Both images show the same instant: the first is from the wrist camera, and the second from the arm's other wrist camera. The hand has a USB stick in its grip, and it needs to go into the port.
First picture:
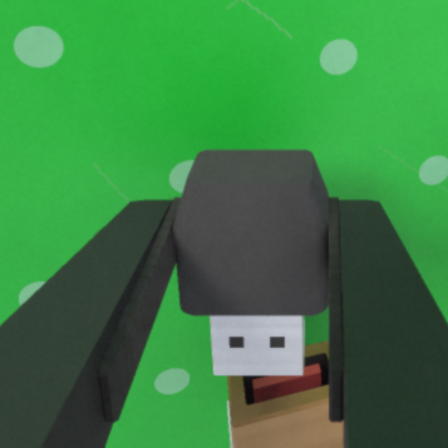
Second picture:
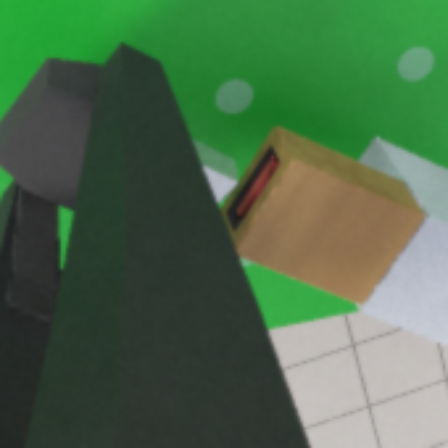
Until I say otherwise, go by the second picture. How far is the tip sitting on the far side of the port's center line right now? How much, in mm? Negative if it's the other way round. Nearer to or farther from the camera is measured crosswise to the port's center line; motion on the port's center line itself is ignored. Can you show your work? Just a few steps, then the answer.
The second picture: tip at [212, 198], port at [252, 188]
The first picture: tip at [260, 361], port at [287, 377]
Let g be the gap along the axis, d the offset away from the second picture's camera, and s the offset downward in the second picture
s ≈ 3.3 mm
In the second picture it looks 4.5 mm out along the axis: 0.87 g + 0.49 d - 0.01 s = 4.5
In the first picture it looks -3.6 mm across the axis (right is positive): -0.55 d - 0.84 s = -3.6
Solving: g = 4.4 mm, d = 1.5 mm
Final answer: 1.5
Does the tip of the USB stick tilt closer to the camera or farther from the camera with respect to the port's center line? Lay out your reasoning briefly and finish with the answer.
If it were straight, the USB stick would be seen about 62° from end-on
It's seen about 64° from end-on
Its rear end leans 64 - 62 = 2° farther from the camera, so its tip points closer to the camera
Final answer: closer
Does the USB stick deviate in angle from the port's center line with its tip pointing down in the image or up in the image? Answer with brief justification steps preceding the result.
Tip at [212, 198]
30 mm back along its center line: [22, 109]
If it were straight, that would be at [20, 119]
The difference has a component of 10.3 px up in the image
At about 7.81 px/mm, that's 10.3 / 7.81 = 1.3 mm
Its rear end leans asin(1.3 / 30) = 2° that way, so its tip points down in the image
Final answer: down
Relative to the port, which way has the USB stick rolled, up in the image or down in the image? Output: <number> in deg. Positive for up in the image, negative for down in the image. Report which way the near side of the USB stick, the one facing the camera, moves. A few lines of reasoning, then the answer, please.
Across its tip, its midline runs from [188, 224] to [237, 171]
Matched to the port, that would run from [189, 231] to [236, 164]
So it's rolled about 14° down in the image
Final answer: -14
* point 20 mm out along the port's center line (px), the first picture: [282, 265]
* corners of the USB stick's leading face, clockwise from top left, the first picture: [219, 346], [305, 346], [303, 376], [213, 376]
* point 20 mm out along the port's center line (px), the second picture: [129, 136]
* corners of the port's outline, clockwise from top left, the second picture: [271, 143], [281, 162], [234, 233], [225, 212]
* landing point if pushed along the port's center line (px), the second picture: [239, 209]
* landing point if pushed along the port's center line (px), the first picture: [261, 384]
